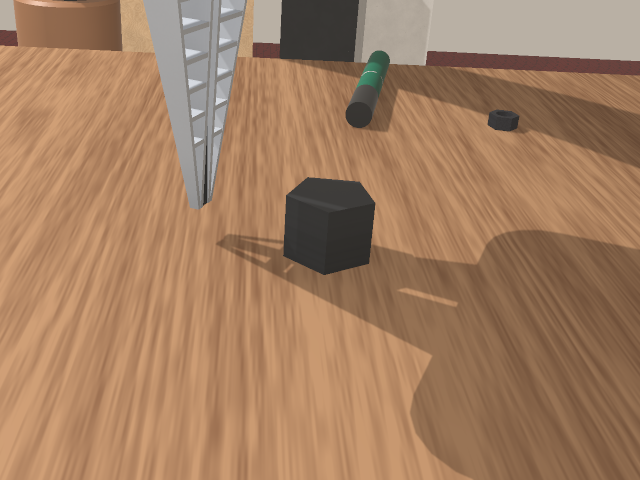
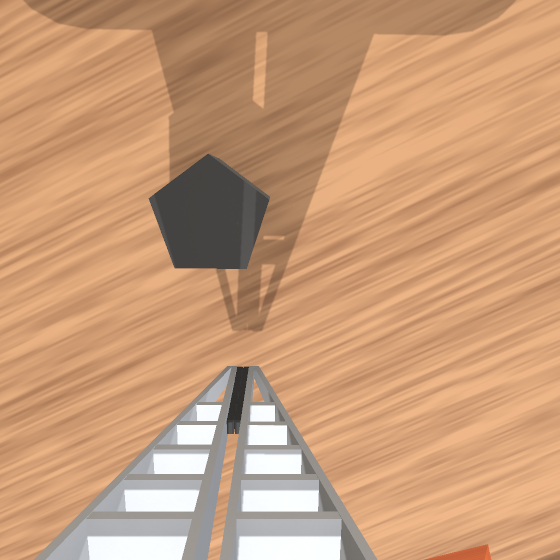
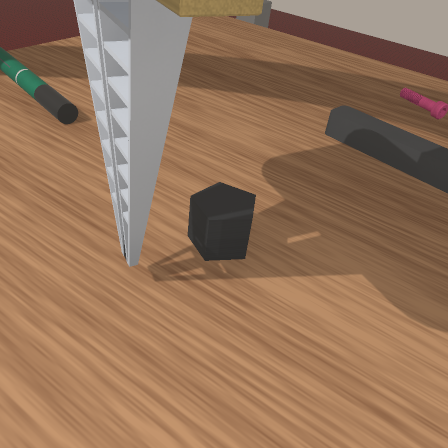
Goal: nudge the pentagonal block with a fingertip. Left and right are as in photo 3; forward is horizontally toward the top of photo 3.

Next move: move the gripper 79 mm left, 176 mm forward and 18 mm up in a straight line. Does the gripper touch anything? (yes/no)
no
